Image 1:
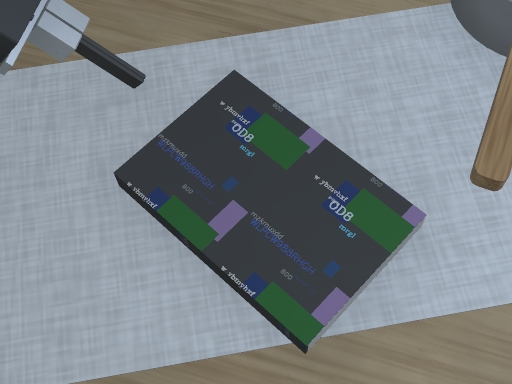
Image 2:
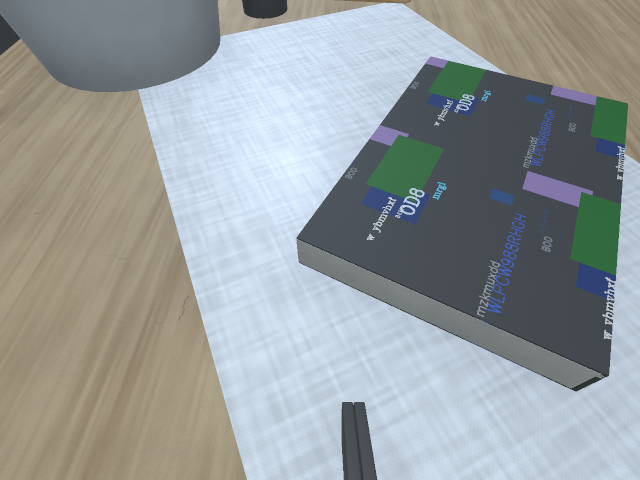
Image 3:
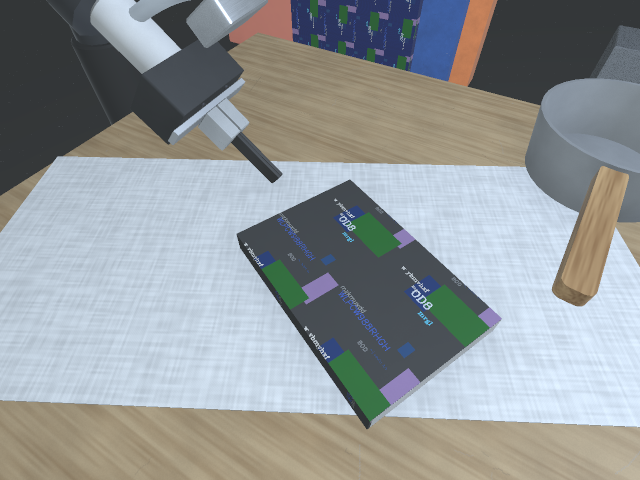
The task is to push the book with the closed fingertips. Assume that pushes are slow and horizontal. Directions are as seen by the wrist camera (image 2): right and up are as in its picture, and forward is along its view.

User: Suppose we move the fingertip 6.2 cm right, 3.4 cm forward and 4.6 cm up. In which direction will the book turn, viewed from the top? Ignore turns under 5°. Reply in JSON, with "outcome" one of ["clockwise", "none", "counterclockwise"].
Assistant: {"outcome": "counterclockwise"}
